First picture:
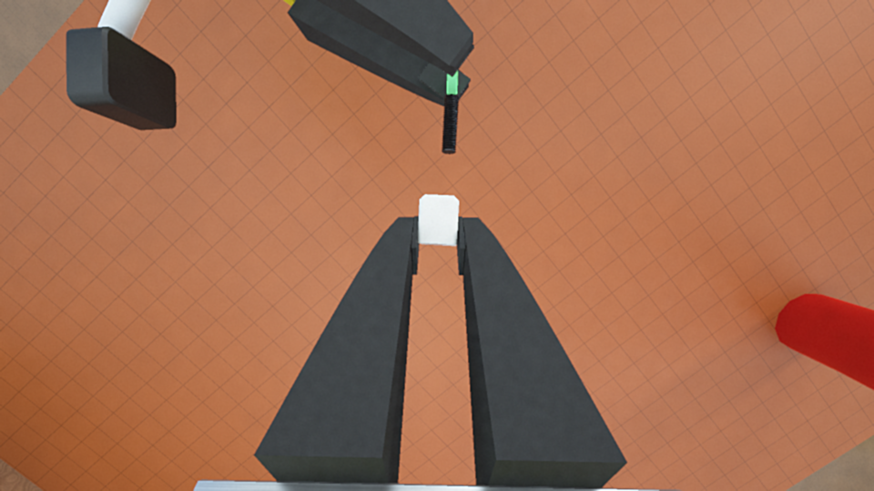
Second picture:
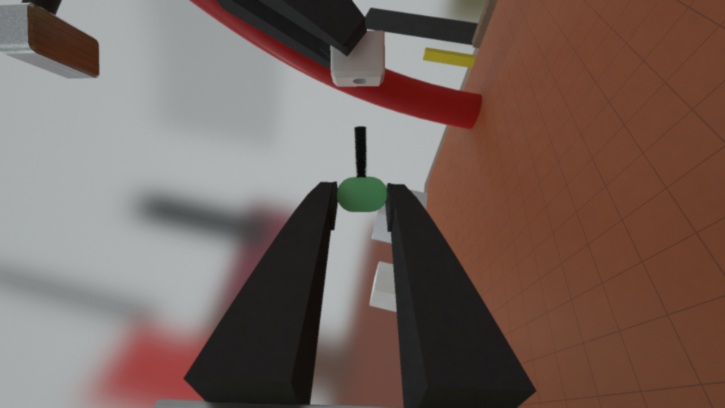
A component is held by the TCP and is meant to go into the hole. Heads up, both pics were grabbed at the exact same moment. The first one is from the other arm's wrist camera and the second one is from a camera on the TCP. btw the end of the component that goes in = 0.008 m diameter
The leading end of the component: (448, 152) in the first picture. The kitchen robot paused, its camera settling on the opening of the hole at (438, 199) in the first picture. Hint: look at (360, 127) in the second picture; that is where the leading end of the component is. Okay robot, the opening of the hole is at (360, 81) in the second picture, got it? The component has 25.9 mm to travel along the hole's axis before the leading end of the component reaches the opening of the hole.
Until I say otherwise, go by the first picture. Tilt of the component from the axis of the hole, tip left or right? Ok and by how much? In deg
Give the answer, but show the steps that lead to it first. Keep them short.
Tip at (448, 152)
30 mm back along its center line: (451, 97)
If it were straight, that would be at (451, 97)
The difference has a component of 0.1 px right
At about 1.85 px/mm, that's 0.1 / 1.85 = 0.1 mm
Its tail end leans asin(0.1 / 30) = 0° that way
Answer: 0°

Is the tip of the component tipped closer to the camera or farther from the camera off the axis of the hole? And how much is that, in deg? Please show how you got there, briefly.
Tip at (448, 152)
30 mm back along its center line: (451, 97)
If it were straight, that would be at (451, 97)
The difference has a component of 0.3 px farther from the camera
At about 0.87 px/mm, that's 0.3 / 0.87 = 0.3 mm
Its tail end leans asin(0.3 / 30) = 1° that way, so its tip points closer to the camera
Answer: closer, 1°

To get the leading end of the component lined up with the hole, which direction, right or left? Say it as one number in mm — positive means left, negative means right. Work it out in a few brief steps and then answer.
Tip at (448, 152), hole at (438, 199)
Gap along the axis ≈ 25.9 mm
Pushed straight in, it lands at (446, 200)
Its miss has a component of 7.7 px right
Scale that way ≈ 1.86 px/mm
Offset = 7.7 / 1.86 = 4.1 mm
Answer: 4.1

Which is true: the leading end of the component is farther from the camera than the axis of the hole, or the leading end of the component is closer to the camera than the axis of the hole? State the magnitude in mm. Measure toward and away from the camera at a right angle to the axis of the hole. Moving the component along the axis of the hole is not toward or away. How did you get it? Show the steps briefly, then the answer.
The first picture: tip at (448, 152), hole at (438, 199)
The second picture: tip at (360, 127), hole at (360, 81)
Let g be the gap along the axis, d the offset away from the first picture's camera, and s the offset to the right in the first picture
s ≈ 4.1 mm
In the first picture it looks 25.7 mm out along the axis: 0.99 g - 0.16 d = 25.7
In the second picture it looks -0.3 mm across the axis (right is positive): 1.0 d + 0.04 s = -0.3
Solving: g = 25.9 mm, d = -0.5 mm
Answer: closer, 0.5 mm
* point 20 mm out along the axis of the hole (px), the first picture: (440, 163)
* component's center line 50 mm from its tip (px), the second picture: (362, 208)
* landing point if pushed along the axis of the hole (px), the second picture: (359, 83)

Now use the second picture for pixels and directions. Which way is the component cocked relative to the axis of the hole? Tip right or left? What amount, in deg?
left, 1°

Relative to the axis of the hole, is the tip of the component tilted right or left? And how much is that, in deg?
left, 1°

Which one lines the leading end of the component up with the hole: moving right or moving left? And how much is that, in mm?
right, 0.3 mm

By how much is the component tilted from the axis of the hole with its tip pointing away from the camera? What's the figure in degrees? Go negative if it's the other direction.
0
